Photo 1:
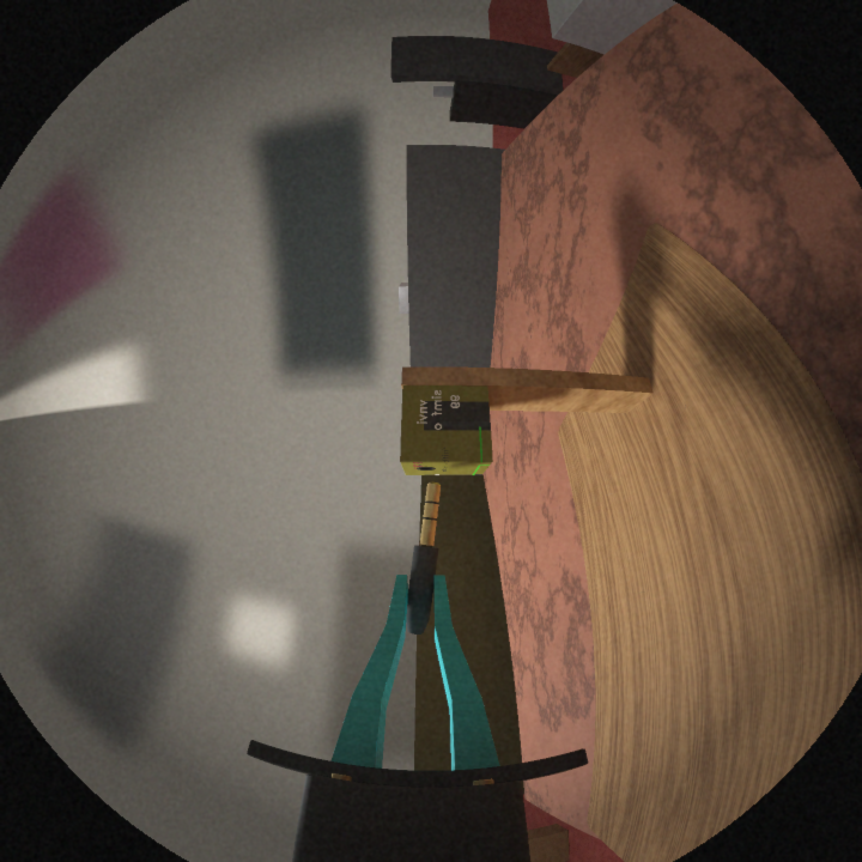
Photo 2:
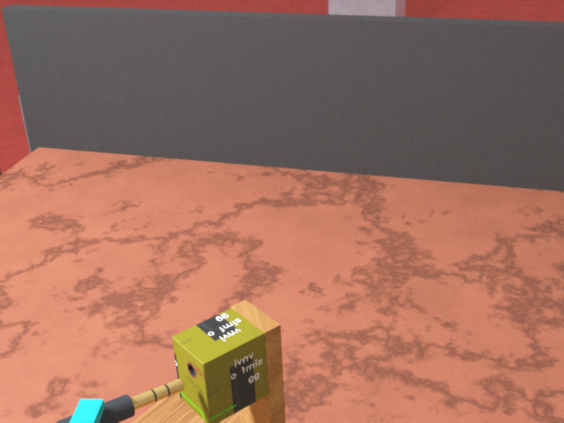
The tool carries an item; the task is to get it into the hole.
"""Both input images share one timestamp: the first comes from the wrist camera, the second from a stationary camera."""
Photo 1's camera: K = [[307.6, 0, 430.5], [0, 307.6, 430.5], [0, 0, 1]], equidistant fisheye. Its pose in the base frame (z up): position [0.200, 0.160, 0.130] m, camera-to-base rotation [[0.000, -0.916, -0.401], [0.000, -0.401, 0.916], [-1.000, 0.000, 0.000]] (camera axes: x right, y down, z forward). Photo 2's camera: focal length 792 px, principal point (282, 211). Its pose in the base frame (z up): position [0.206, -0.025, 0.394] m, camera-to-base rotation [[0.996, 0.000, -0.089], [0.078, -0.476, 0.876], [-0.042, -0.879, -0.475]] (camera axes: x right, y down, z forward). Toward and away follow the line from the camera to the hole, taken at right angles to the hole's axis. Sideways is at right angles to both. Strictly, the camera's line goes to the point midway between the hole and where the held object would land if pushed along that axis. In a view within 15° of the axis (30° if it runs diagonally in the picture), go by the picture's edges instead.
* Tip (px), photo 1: (434, 483)
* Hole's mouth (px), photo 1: (426, 468)
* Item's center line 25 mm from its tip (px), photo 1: (427, 536)
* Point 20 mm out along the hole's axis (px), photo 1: (426, 510)
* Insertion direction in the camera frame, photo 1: [0.00, -0.94, 0.33]
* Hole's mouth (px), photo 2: (191, 370)
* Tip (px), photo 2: (182, 384)
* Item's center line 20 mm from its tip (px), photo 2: (147, 398)
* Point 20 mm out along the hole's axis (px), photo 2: (157, 387)
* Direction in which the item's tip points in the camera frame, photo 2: [0.78, -0.22, 0.58]
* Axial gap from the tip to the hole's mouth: 7 mm
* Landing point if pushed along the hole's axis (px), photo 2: (194, 377)
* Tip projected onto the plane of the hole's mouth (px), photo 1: (434, 467)

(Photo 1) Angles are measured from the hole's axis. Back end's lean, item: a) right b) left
b

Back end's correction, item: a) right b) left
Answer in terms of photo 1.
a
